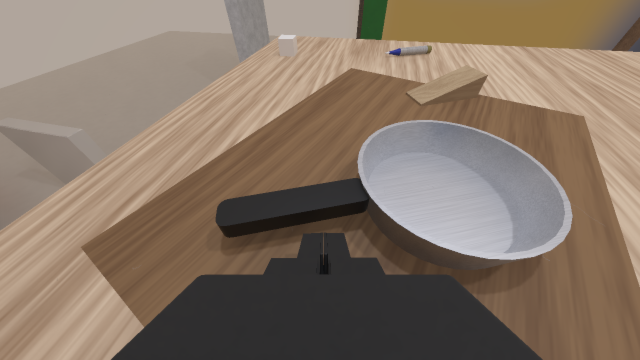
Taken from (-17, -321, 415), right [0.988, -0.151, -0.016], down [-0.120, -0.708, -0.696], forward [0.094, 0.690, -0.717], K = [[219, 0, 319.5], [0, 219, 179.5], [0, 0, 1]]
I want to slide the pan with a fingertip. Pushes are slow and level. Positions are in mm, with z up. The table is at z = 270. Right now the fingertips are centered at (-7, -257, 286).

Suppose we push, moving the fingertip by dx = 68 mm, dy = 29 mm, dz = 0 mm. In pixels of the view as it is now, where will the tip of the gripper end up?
(407, 199)

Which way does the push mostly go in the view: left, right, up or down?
right

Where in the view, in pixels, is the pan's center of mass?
(430, 191)

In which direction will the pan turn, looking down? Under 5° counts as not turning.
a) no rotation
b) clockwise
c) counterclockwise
a

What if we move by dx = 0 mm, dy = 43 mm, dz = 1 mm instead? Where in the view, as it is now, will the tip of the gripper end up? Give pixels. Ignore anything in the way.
(314, 195)

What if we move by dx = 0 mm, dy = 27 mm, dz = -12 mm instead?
(318, 223)
